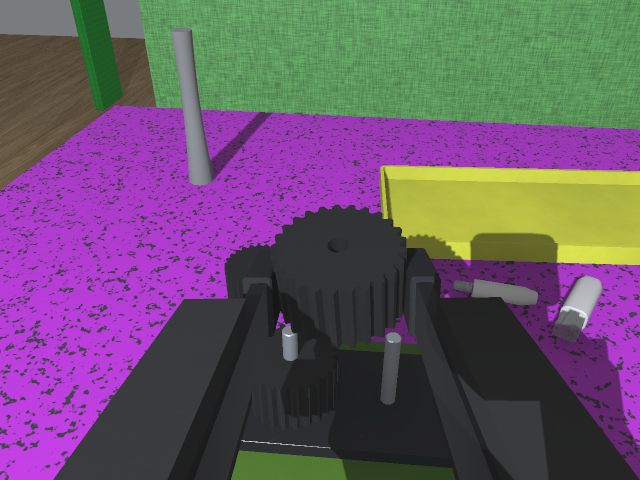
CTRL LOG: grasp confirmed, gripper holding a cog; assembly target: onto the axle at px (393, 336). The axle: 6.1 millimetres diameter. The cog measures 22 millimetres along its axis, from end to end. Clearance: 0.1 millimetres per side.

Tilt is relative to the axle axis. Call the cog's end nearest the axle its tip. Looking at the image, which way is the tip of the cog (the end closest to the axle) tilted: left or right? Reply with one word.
right

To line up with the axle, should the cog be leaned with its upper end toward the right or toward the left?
Its upper end should be leaned toward the right.

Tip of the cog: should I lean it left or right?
Left.

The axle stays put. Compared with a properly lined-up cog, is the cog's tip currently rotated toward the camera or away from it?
The tip is rotated 8° away from the camera.

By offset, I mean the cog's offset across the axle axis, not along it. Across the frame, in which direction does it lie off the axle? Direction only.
left

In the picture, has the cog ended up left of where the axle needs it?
Yes

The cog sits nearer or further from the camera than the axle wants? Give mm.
Nearer, 27 mm.

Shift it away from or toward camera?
Away
